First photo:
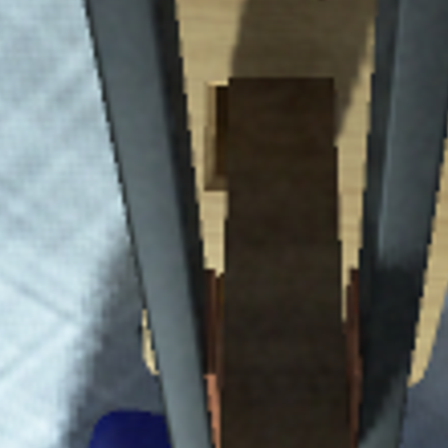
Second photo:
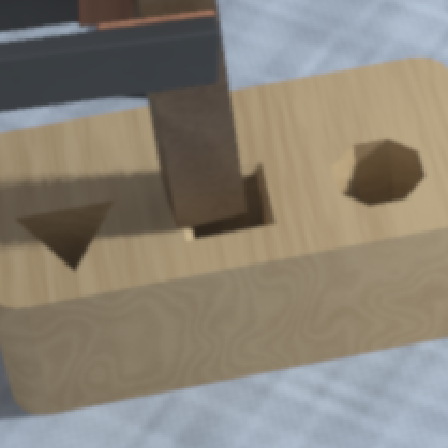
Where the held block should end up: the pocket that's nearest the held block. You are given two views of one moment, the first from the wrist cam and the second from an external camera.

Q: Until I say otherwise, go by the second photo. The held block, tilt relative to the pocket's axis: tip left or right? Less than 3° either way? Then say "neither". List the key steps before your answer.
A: Tip at (204, 197)
50 mm back along its center line: (179, 39)
If it were straight, that would be at (177, 35)
The difference has a component of 1.5 px right
At about 4.76 px/mm, that's 1.5 / 4.76 = 0.3 mm
Its rear end leans asin(0.3 / 50) = 0° that way
Final answer: neither

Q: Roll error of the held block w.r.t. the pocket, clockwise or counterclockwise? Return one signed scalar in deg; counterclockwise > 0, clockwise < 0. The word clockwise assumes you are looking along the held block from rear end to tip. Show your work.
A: Across its tip, its midline runs from (169, 205) to (238, 188)
Matched to the pocket, that would run from (169, 203) to (239, 190)
So it's rolled about 5° counterclockwise
Final answer: 5

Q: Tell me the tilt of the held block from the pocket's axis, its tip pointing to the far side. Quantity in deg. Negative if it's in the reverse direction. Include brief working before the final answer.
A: If it were straight, the held block would be seen about 44° from end-on
It's seen about 43° from end-on
Its rear end leans 44 - 43 = 1° to the near side, so its tip points to the far side
Final answer: 1

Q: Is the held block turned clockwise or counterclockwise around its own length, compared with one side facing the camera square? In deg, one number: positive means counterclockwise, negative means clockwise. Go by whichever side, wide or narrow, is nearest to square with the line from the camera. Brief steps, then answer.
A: Across its tip, its midline runs from (169, 205) to (238, 188)
Square to the camera, that would run from (169, 202) to (239, 191)
So it's rolled about 7° counterclockwise
Final answer: 7
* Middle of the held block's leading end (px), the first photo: (282, 121)
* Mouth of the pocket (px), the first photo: (267, 142)
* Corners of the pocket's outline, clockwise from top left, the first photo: (216, 92), (325, 99), (314, 188), (213, 183)
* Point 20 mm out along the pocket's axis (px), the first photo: (270, 230)
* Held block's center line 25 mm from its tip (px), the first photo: (283, 234)
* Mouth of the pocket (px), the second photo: (224, 200)
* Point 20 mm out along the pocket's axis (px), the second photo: (214, 138)
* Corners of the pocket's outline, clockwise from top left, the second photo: (182, 181), (255, 168), (267, 220), (193, 234)
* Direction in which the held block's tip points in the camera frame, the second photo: [0.04, 0.69, 0.73]
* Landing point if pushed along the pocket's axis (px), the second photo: (204, 198)
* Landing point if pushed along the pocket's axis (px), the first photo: (282, 120)

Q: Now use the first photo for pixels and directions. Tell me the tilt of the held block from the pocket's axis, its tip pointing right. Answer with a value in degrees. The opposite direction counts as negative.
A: 1

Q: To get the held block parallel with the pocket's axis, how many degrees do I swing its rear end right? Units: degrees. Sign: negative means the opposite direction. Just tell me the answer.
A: 1
